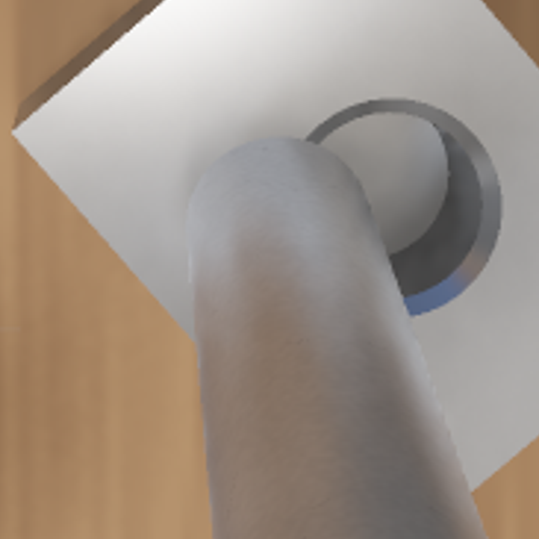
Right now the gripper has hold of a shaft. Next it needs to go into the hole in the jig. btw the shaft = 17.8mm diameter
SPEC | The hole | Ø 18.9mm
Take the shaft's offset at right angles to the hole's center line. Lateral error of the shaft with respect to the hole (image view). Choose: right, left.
Left
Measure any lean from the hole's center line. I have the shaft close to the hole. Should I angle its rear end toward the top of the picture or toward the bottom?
Top
